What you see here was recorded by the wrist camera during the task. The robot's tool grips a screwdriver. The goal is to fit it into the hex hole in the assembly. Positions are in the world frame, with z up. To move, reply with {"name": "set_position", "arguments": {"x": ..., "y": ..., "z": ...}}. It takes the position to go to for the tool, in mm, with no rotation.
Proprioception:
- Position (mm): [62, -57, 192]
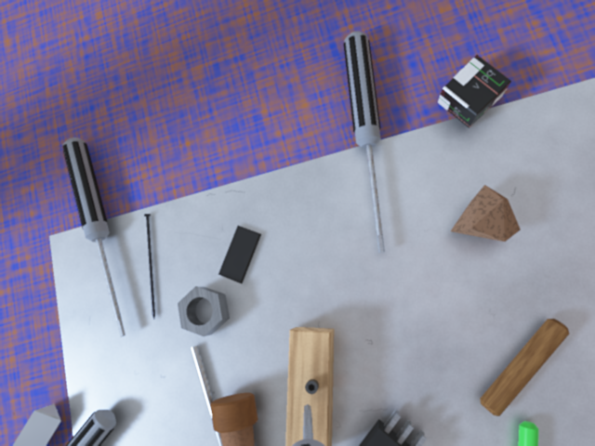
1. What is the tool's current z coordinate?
192 mm

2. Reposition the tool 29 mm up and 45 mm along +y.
{"name": "set_position", "arguments": {"x": 62, "y": -12, "z": 221}}
